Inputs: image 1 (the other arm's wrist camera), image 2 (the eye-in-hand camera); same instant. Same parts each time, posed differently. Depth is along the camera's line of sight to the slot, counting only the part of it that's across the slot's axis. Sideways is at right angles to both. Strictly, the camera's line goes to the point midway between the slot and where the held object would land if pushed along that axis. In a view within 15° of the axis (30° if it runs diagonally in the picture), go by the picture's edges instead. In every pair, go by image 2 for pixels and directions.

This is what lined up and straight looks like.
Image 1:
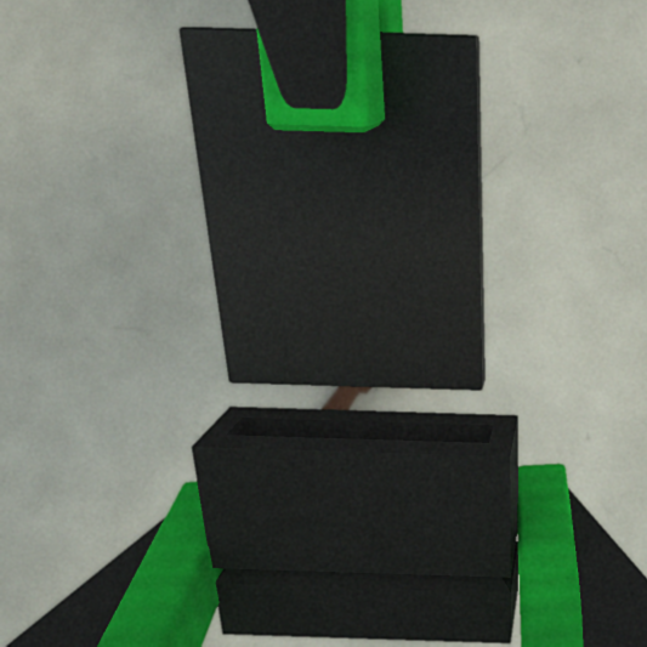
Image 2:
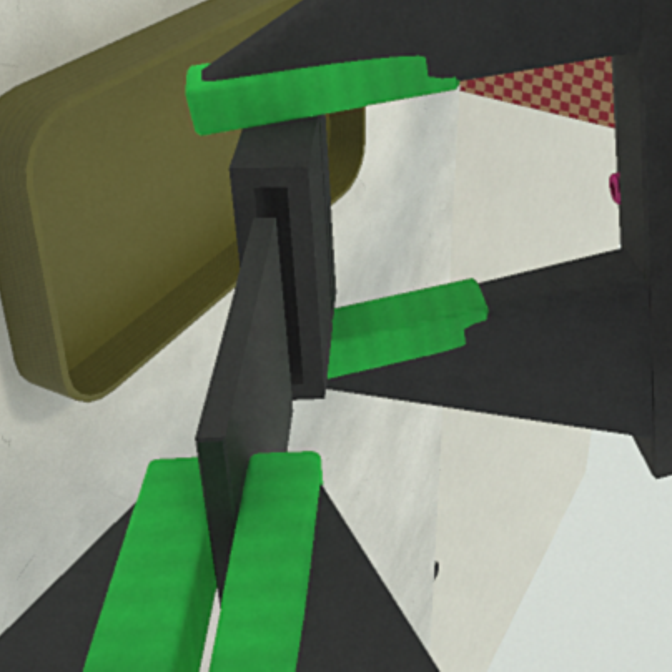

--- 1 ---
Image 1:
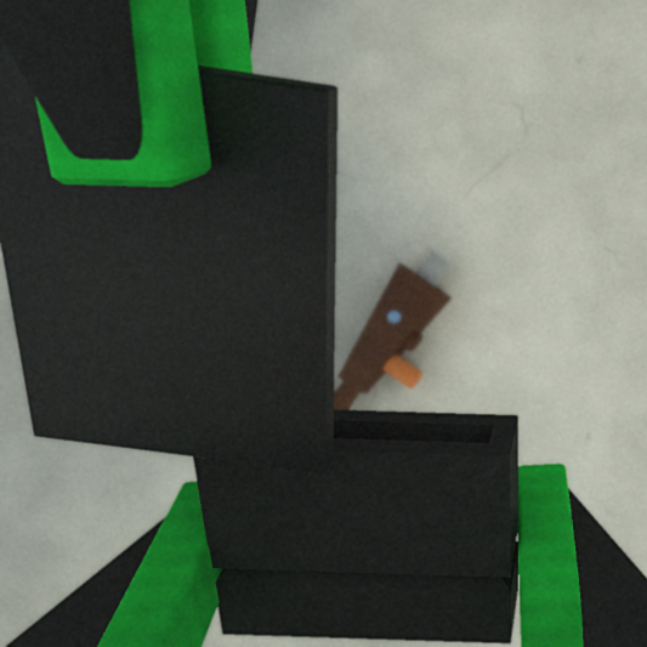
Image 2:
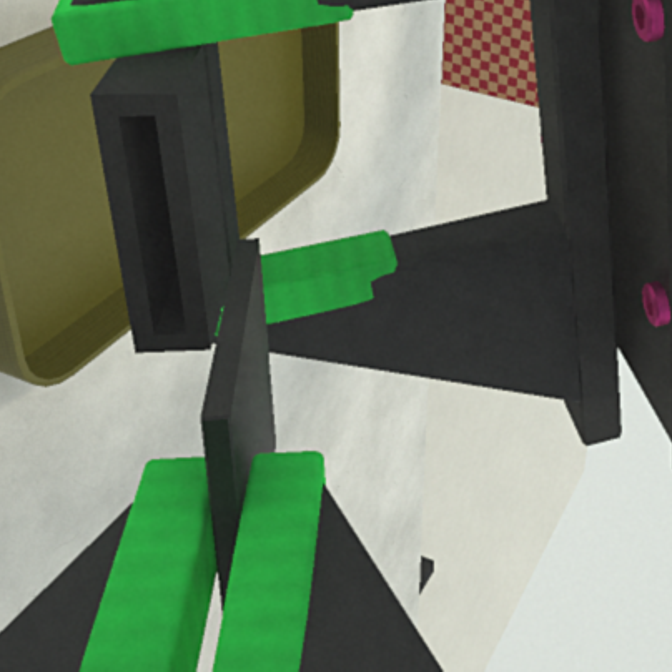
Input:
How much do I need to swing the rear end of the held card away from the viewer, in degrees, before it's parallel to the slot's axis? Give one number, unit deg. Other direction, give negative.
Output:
8
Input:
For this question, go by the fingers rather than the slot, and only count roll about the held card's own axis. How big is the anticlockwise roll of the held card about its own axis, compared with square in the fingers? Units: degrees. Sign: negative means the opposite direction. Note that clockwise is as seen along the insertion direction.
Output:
0
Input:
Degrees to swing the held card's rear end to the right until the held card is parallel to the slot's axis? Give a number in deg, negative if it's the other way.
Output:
-1
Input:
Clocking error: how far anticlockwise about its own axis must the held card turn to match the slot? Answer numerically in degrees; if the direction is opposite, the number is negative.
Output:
0
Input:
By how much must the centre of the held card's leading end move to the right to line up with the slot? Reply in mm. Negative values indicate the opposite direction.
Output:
-13.0
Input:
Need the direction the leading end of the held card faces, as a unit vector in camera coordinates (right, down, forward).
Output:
[-0.19, -0.34, 0.92]

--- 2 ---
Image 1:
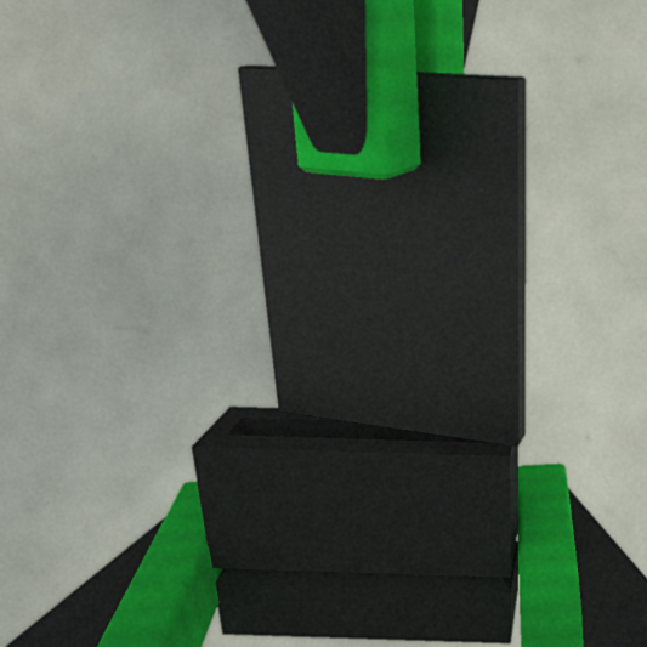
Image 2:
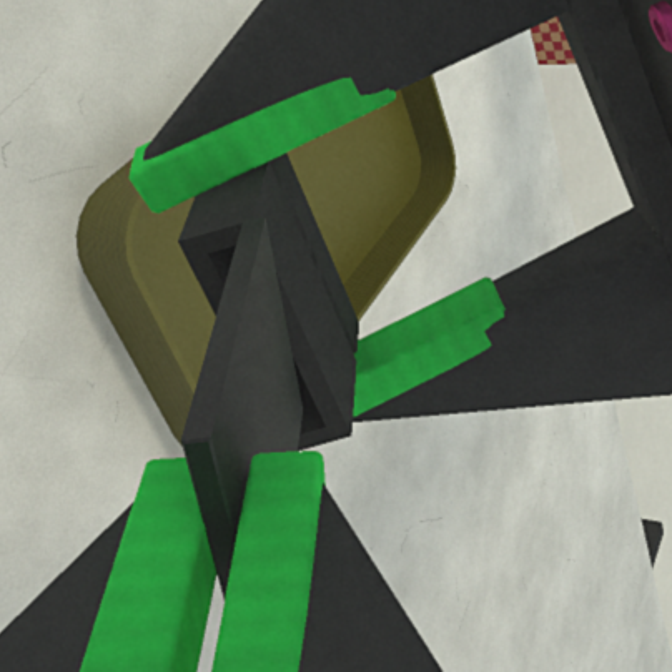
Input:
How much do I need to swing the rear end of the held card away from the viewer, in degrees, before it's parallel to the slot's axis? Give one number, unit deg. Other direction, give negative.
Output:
0
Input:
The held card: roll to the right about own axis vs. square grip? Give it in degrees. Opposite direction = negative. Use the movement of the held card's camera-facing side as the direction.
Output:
-5
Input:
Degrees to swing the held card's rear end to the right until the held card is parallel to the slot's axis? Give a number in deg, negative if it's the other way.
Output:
0
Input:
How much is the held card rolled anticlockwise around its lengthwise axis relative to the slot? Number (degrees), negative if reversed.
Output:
-12
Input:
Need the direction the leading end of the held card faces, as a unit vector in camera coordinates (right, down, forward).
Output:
[-0.12, -0.45, 0.89]

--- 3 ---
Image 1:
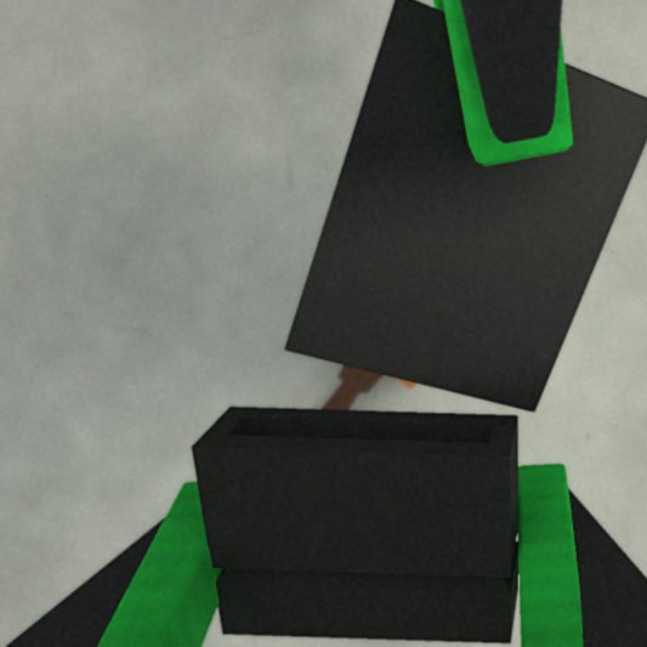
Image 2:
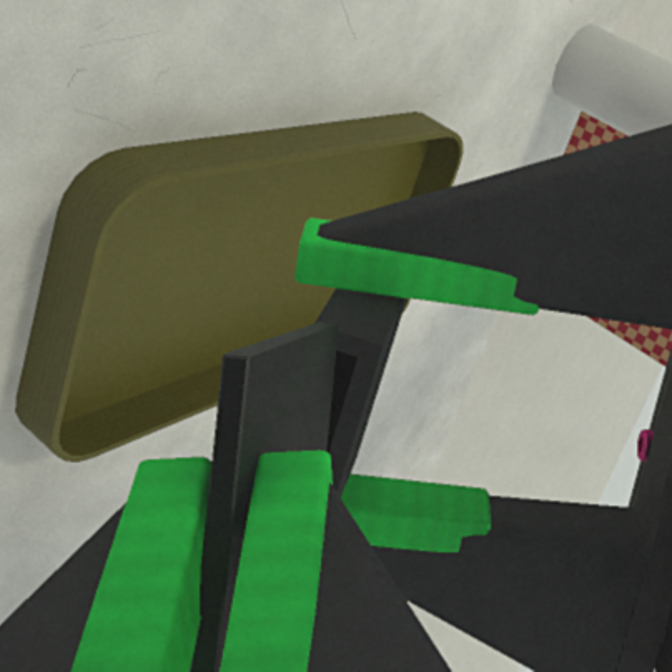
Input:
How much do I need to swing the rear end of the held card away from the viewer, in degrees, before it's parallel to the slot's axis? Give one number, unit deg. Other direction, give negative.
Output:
19
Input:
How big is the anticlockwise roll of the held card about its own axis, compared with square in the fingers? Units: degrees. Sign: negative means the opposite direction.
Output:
-7
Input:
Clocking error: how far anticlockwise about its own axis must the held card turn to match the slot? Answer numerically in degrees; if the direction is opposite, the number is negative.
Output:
-14
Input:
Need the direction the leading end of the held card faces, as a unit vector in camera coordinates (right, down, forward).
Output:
[0.01, 0.07, 1.00]

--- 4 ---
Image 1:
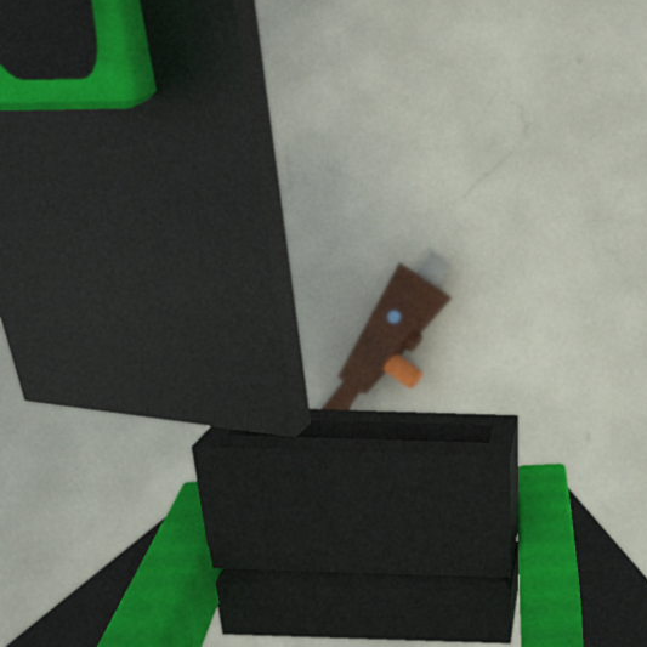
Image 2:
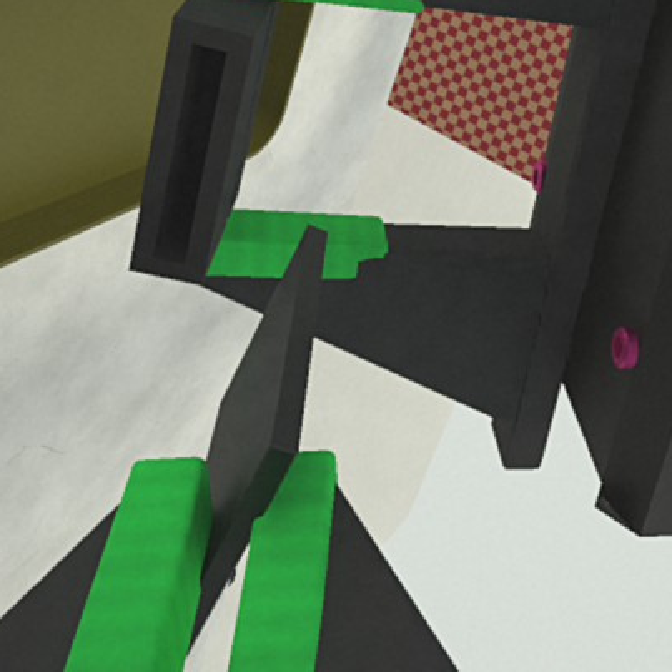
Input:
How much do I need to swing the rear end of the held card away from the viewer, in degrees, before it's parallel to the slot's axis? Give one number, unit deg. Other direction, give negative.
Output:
0
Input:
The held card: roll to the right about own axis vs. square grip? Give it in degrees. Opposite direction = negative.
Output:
26
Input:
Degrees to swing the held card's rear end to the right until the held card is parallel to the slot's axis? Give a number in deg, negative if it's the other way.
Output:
-2
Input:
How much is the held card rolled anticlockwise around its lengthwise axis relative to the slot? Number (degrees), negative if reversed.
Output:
-11
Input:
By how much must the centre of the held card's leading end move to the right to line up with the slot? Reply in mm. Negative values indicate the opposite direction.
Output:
-13.5
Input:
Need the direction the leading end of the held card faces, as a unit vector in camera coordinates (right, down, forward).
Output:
[-0.12, -0.45, 0.89]

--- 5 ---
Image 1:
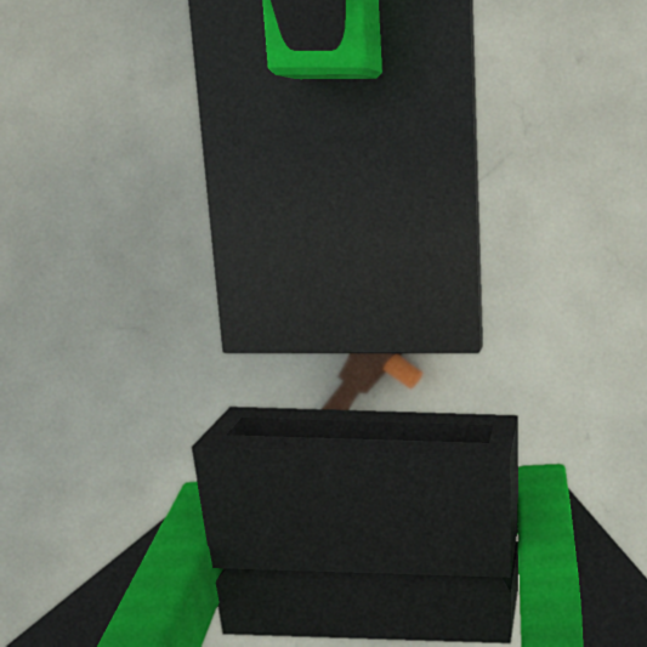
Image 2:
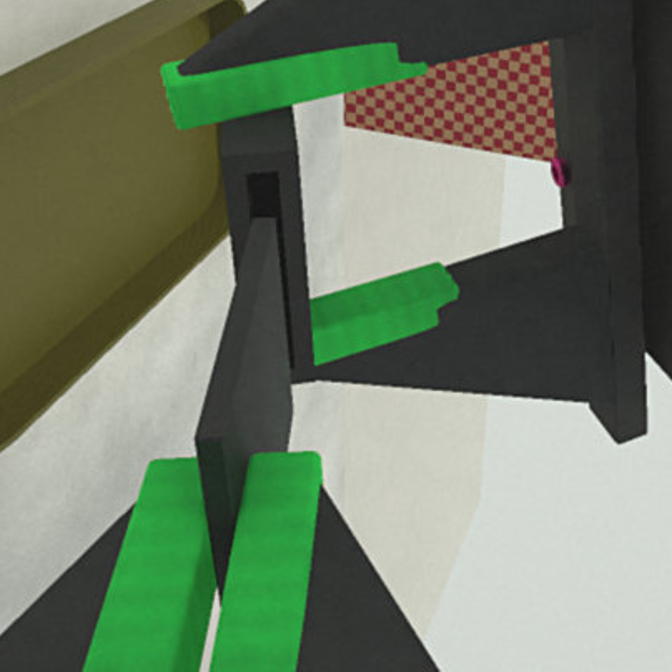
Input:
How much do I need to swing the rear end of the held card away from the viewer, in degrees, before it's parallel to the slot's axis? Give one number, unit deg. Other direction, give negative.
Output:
-2
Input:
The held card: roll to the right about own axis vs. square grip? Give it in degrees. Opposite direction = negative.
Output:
0
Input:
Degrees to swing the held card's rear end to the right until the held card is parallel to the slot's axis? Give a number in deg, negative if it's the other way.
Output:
8
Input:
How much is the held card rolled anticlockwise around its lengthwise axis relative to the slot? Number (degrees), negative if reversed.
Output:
0
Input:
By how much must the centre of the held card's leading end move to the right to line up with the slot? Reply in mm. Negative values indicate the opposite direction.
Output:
-0.1
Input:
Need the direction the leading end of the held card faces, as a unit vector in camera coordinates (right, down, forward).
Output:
[-0.12, -0.45, 0.89]
